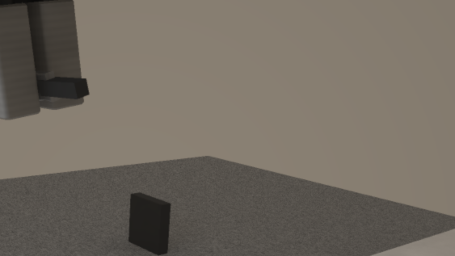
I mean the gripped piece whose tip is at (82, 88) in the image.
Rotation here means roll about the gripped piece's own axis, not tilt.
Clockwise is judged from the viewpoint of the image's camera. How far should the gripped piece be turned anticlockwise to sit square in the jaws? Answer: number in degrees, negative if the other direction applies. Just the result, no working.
-7.0
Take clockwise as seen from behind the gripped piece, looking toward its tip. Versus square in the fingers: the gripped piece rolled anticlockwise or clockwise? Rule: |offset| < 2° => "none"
Clockwise
